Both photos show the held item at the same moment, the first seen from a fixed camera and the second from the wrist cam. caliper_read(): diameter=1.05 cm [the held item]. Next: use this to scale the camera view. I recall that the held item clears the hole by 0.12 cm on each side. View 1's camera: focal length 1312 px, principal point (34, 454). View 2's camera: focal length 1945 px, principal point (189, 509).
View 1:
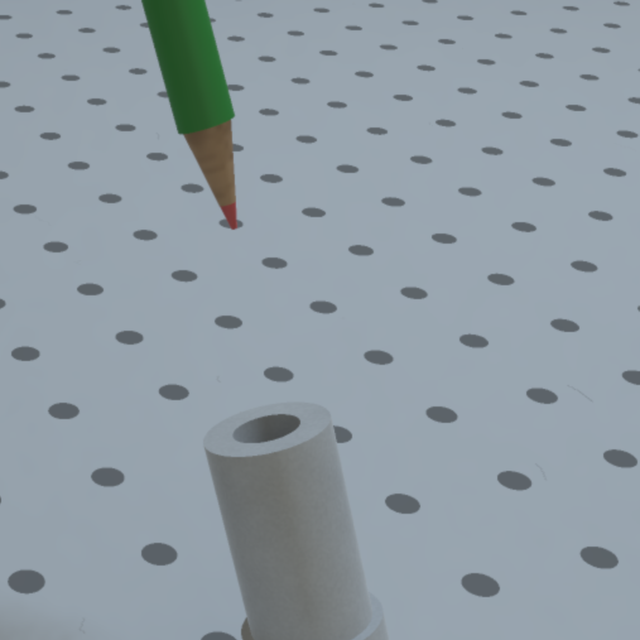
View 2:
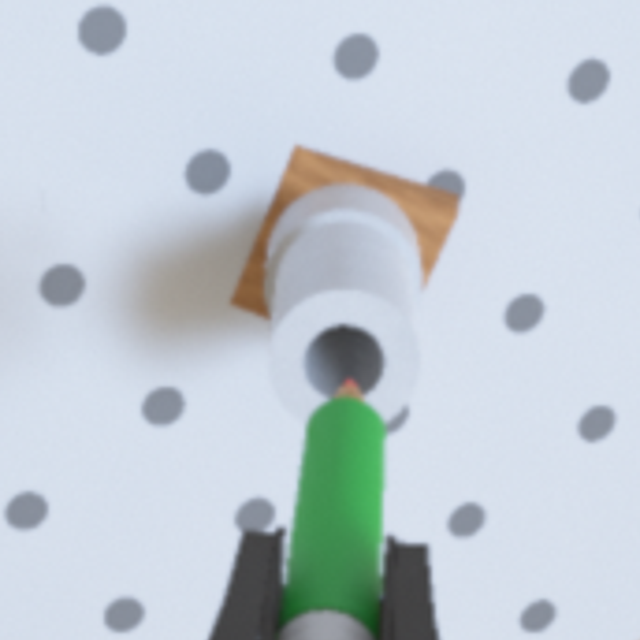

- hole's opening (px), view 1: (266, 428)
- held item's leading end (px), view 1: (234, 228)
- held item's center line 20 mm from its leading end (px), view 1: (206, 123)
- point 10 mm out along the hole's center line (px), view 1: (254, 379)
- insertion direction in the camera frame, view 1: [0.27, 0.90, 0.35]
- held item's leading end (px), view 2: (350, 383)
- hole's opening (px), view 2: (344, 363)
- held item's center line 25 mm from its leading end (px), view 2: (344, 449)
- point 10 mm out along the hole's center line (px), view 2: (344, 384)
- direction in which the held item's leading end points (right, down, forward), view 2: [0.11, -0.40, 0.91]
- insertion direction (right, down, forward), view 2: [0.07, -0.39, 0.92]
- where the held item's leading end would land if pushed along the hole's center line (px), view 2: (348, 307)
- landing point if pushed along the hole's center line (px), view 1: (275, 408)

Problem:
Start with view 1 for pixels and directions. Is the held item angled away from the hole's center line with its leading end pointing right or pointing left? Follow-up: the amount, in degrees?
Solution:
2.1° right

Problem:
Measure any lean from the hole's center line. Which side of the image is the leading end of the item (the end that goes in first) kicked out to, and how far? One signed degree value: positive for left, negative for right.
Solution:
-2.1°

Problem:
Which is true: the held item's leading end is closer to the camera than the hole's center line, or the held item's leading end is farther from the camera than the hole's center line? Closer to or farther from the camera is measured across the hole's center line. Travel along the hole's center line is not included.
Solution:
farther

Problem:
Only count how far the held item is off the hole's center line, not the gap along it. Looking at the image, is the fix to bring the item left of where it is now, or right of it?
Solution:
The fix is to bring it left.

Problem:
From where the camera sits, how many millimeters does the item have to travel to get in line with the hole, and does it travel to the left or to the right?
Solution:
2.6 mm, to the left

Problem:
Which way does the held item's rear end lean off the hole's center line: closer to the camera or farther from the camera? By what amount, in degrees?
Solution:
0.0°

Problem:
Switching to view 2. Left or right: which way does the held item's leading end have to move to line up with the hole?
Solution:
left

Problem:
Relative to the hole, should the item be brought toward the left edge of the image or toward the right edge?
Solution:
It should be brought toward the left edge.
